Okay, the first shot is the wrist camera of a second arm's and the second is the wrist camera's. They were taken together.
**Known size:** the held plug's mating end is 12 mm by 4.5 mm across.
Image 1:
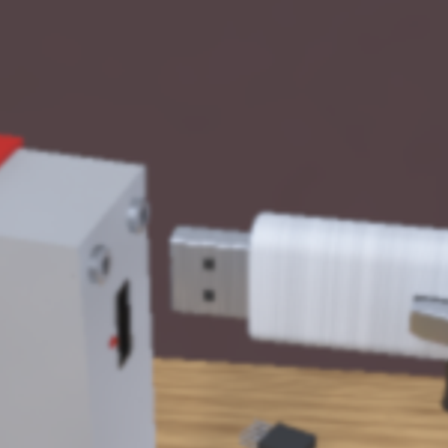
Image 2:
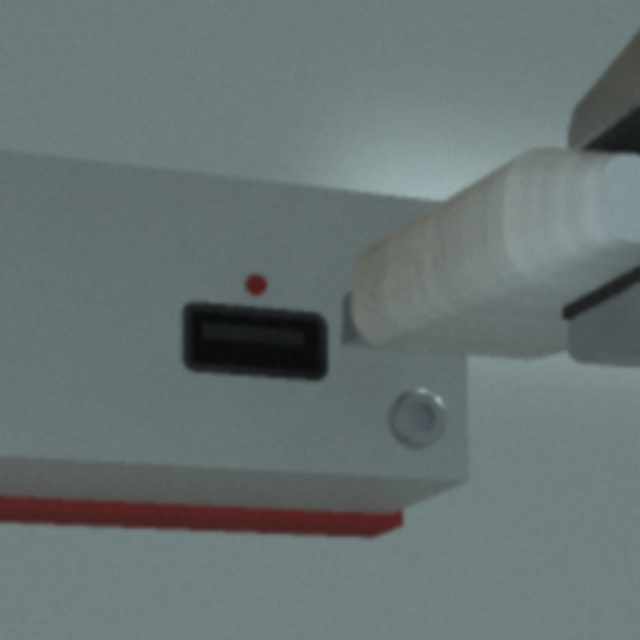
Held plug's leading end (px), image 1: (174, 268)
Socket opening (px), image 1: (123, 324)
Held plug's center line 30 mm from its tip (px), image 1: (375, 288)
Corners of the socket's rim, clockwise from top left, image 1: (127, 282), (130, 350), (120, 366), (116, 297)
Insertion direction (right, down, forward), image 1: [-0.96, -0.17, 0.20]
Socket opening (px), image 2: (255, 341)
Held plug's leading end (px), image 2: (404, 325)
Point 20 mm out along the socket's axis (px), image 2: (325, 278)
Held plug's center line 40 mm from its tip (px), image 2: (624, 230)
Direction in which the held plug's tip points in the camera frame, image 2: [-0.33, -0.07, 0.94]
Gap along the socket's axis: 8.6 mm
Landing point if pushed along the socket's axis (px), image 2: (370, 349)
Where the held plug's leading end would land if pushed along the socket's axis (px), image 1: (119, 260)
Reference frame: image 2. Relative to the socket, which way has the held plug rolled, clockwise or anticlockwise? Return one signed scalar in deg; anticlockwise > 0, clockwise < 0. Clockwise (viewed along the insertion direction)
0
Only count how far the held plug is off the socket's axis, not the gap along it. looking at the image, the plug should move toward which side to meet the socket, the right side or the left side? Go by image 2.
the left side
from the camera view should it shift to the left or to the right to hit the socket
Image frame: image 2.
to the left
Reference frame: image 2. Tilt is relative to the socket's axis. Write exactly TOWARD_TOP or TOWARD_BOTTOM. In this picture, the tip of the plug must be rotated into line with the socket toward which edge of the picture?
TOWARD_BOTTOM
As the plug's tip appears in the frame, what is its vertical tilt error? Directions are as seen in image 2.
Tip tilted up
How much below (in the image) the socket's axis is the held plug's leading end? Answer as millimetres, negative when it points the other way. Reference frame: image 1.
-9.5
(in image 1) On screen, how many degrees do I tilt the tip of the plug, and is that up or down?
3°, up
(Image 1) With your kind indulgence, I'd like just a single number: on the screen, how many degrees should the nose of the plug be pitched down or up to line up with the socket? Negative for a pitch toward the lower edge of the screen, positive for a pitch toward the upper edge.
+3°
